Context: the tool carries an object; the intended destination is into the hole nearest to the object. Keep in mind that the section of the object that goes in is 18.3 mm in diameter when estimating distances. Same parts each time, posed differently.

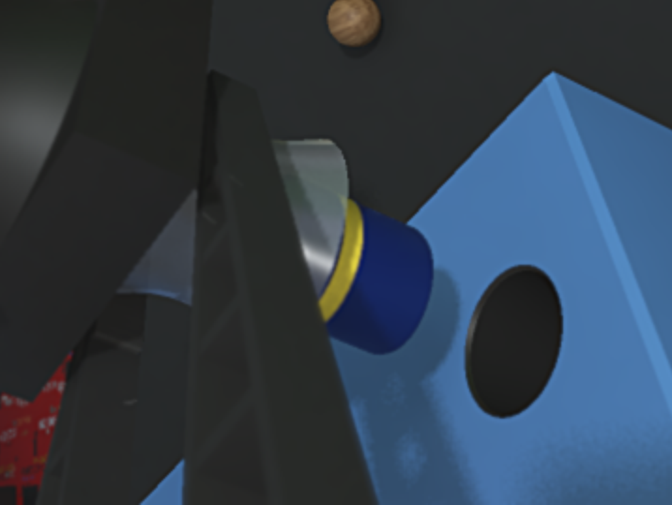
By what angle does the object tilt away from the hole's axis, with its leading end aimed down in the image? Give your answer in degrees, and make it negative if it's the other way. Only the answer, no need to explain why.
0

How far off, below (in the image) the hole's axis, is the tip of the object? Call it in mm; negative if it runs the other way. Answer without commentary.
0.0

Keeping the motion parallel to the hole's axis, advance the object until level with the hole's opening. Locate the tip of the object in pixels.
(510, 338)

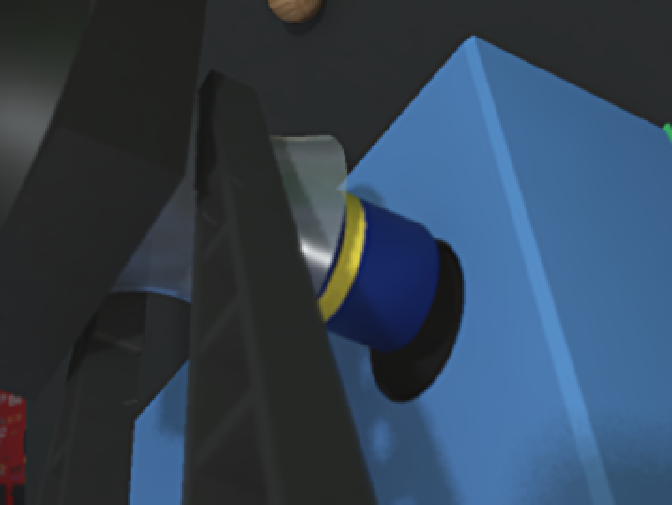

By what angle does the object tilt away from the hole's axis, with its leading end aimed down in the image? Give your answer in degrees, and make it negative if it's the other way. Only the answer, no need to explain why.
-1

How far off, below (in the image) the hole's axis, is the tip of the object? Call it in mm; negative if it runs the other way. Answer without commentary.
-3.2

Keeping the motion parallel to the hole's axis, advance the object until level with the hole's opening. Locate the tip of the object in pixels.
(407, 289)

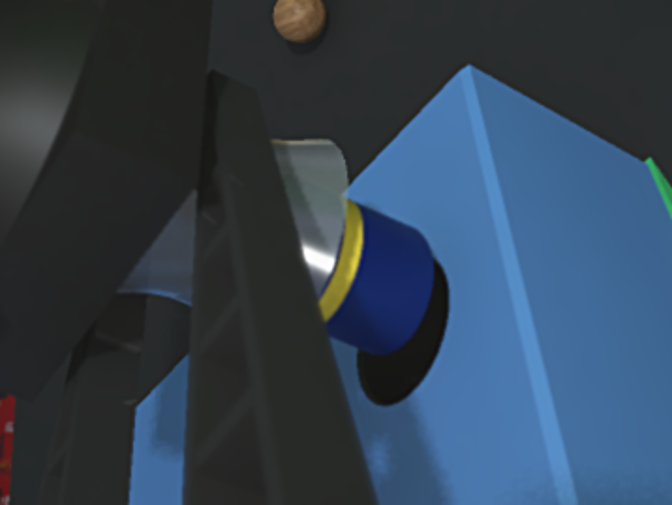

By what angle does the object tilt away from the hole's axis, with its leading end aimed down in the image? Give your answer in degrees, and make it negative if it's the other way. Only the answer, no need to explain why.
-3

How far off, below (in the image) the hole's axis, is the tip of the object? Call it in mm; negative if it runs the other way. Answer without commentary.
-4.3

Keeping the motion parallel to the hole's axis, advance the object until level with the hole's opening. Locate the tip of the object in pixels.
(422, 303)

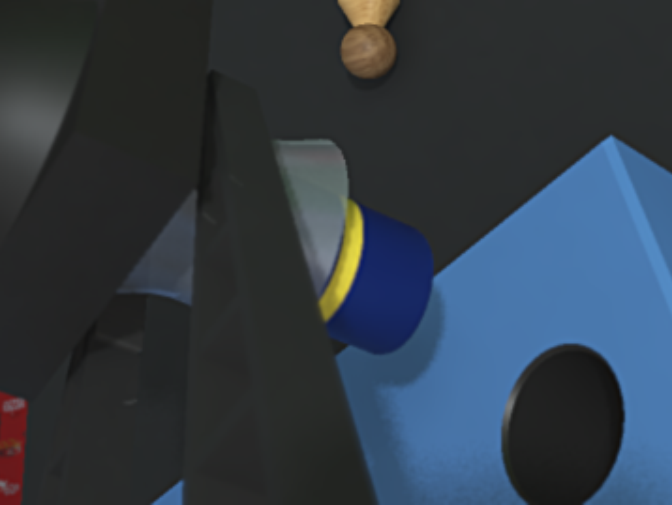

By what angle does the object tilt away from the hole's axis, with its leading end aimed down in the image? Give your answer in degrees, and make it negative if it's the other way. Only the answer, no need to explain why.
-5

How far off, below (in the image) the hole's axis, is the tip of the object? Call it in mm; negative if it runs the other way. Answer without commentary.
-5.6

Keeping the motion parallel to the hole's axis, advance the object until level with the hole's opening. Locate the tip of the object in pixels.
(521, 357)

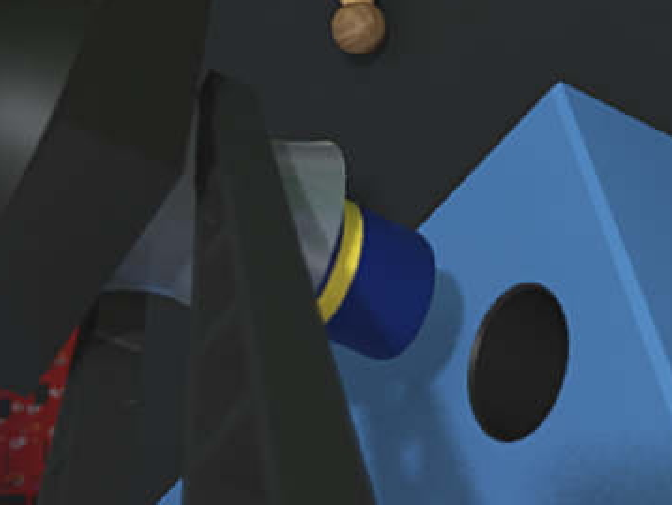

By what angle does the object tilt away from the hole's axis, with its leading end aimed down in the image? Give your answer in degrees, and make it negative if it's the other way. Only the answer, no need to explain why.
+1

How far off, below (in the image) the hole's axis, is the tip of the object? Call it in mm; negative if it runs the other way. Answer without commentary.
-1.8

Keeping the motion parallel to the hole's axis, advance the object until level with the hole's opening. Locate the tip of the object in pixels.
(510, 342)

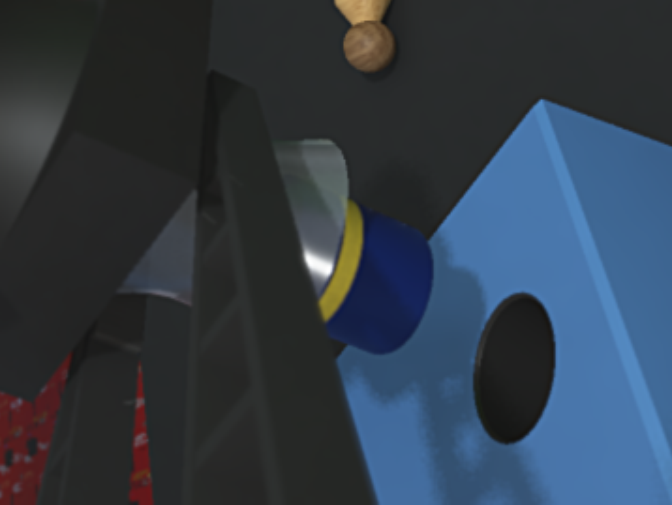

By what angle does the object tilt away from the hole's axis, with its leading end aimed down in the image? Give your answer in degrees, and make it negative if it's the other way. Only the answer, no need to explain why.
+4

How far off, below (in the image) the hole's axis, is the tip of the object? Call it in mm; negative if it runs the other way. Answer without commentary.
-5.1

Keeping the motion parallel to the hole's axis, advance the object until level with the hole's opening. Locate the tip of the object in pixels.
(548, 339)
